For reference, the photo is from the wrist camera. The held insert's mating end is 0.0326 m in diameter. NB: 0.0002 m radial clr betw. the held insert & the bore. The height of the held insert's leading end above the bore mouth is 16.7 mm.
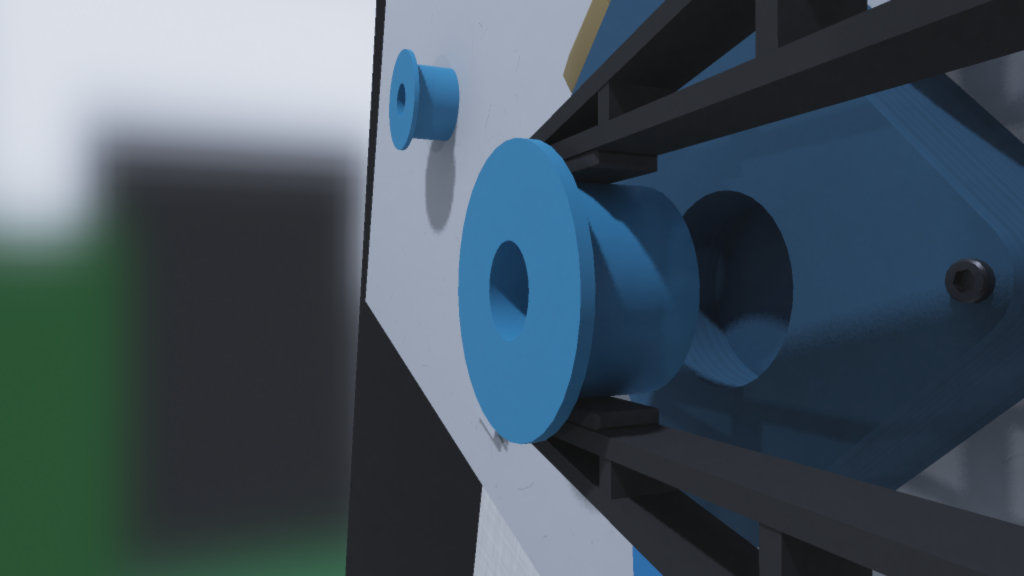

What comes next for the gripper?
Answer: It's lined up and straight, so slide it straight in.
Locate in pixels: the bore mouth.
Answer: [719, 289]
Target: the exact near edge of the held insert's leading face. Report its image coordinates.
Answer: [699, 289]
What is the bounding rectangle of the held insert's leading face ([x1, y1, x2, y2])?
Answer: [584, 186, 699, 393]
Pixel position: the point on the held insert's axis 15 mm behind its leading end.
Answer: [549, 290]
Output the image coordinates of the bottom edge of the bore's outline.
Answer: [719, 387]
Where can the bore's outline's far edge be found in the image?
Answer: [661, 289]
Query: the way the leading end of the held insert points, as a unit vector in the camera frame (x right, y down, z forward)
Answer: [0.92, 0.00, 0.40]
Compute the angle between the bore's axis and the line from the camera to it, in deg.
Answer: 50
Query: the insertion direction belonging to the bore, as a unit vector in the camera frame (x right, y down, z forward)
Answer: [0.91, 0.00, 0.40]
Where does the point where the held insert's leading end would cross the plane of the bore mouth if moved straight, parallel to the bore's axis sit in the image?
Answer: [719, 289]
